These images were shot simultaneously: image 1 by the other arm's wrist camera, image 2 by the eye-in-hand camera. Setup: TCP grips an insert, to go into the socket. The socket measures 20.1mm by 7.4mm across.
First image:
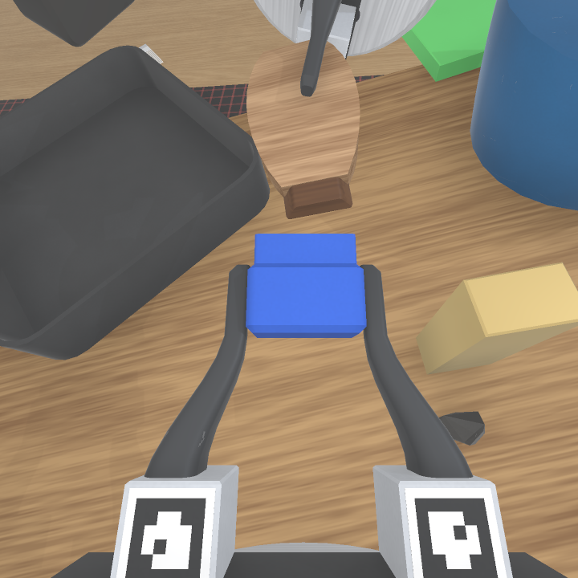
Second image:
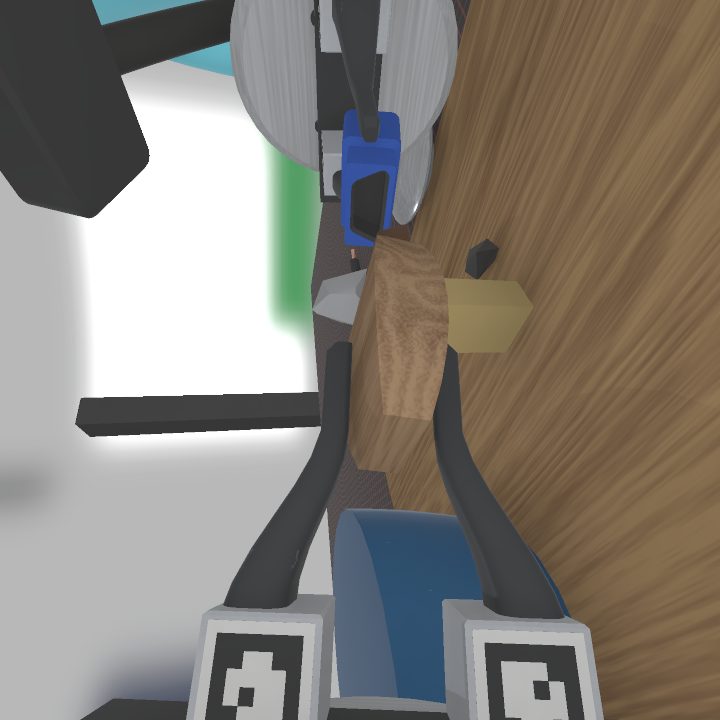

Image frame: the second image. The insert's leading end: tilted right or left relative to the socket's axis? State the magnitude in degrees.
Left, 1°

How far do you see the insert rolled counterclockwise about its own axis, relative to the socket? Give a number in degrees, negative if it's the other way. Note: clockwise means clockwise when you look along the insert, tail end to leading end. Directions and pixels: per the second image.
-9

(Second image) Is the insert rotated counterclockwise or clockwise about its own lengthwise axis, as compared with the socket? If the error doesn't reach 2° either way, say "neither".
Clockwise

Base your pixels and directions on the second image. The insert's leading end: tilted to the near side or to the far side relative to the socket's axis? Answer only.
Far side

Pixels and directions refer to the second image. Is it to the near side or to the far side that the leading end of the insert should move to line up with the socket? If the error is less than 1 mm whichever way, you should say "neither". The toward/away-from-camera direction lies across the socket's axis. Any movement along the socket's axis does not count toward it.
Near side

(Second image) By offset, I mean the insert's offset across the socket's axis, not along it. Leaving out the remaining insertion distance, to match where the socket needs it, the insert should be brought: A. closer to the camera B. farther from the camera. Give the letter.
A

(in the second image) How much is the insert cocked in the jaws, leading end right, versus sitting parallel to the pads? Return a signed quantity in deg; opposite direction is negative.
-1

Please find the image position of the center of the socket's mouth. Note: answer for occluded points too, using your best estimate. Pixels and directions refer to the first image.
(304,243)

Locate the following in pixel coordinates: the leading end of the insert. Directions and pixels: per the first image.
(318,208)

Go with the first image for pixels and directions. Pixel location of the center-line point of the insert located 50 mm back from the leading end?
(295,67)

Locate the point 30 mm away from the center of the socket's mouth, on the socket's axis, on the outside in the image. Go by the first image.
(303,143)

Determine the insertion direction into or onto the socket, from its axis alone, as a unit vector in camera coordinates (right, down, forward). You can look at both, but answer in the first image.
[0.00, 0.97, -0.24]

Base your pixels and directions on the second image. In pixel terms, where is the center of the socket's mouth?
(368,209)

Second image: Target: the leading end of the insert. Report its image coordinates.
(384,255)

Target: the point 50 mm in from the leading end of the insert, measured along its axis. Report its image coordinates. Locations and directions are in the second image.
(390,422)

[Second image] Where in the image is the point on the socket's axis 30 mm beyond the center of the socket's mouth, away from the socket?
(366,293)

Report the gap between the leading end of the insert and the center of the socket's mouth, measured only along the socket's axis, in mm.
12.4 mm

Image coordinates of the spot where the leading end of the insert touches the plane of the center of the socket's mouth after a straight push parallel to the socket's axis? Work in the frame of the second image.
(383,223)

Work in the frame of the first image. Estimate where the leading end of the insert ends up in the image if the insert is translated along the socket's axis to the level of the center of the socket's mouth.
(319,249)

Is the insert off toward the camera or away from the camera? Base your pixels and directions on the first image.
away from the camera

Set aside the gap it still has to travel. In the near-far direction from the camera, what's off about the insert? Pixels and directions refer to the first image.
It's too far from the camera.

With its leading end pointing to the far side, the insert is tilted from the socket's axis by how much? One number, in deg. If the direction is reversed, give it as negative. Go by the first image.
1
